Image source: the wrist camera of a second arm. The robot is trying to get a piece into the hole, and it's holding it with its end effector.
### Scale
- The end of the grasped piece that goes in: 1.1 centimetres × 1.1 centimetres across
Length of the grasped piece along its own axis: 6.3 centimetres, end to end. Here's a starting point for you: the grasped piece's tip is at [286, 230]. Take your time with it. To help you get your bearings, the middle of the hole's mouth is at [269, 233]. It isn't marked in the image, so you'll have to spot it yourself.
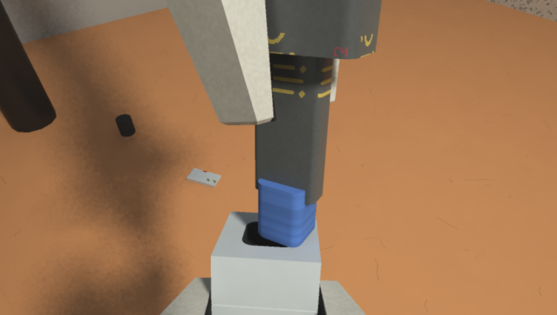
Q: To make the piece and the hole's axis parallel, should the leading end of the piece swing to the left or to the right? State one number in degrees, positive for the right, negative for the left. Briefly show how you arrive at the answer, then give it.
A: Leading end at [286, 230]
30 mm back along its center line: [291, 106]
If it were straight, that would be at [292, 102]
The difference has a component of 1.8 px to the left
At about 4.8 px/mm, that's 1.8 / 4.8 = 0.4 mm
Its tail end leans asin(0.4 / 30) = 1° that way, so its leading end points to the right
Final answer: -1

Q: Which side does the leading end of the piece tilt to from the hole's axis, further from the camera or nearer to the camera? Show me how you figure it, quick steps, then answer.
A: If it were straight, the piece would be seen about 63° from end-on
It's seen about 55° from end-on
Its tail end leans 63 - 55 = 8° nearer to the camera, so its leading end points further from the camera
Final answer: Further

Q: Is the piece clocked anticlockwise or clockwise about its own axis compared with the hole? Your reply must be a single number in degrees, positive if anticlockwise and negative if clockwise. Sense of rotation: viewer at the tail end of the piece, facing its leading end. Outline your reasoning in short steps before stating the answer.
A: Across its leading end, its midline runs from [267, 224] to [307, 237]
Matched to the hole, that would run from [264, 229] to [309, 231]
So it's rolled about 26° clockwise
Final answer: -26

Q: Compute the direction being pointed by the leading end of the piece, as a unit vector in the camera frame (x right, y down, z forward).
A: [-0.02, 0.92, 0.39]

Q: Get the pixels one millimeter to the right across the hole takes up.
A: 4.2

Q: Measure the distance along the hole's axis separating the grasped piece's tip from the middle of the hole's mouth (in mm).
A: 1.0 mm

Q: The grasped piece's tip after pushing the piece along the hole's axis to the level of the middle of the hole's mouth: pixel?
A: [286, 234]
